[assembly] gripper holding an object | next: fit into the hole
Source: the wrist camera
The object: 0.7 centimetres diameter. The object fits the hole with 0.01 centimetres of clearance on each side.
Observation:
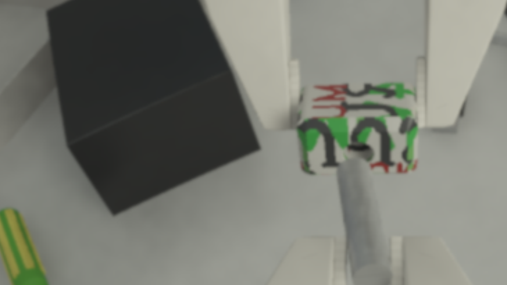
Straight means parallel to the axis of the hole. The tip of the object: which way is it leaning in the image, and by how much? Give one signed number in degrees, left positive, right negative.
6.8°

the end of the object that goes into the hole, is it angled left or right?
left

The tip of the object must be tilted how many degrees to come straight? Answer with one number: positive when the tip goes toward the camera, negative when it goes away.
+5.1°

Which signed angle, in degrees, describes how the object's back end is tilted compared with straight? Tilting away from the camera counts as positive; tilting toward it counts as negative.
-5.1°

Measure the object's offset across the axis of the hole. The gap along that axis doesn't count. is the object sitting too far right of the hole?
no

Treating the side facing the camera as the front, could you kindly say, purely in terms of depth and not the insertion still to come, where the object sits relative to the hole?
In front of it
